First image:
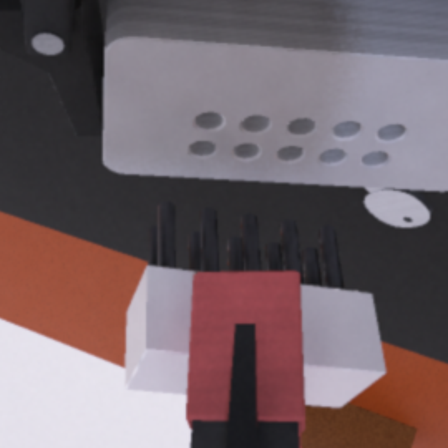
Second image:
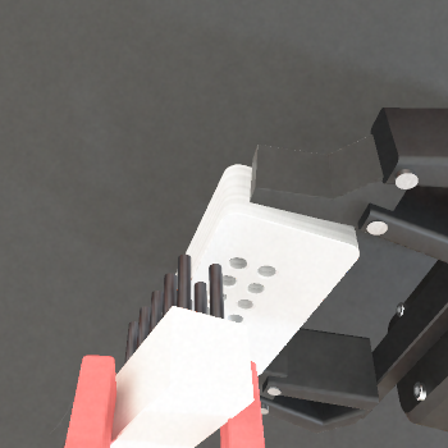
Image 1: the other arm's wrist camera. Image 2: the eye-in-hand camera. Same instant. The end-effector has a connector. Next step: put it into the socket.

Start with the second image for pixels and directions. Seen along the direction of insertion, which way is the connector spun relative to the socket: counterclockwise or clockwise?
It's spun clockwise.
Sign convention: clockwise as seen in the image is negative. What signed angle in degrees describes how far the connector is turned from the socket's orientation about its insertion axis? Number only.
-9
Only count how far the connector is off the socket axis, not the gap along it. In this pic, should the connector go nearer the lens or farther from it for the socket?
Farther
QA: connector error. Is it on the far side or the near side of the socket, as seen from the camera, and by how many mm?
Near side, 11.0 mm
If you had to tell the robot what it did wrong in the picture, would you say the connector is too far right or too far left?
I'd say it's too far left.
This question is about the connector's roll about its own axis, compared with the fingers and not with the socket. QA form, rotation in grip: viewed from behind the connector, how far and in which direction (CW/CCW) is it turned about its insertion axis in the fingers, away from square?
23° CW
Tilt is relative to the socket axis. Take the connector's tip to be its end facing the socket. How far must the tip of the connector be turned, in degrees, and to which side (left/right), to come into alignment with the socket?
5 degrees, right
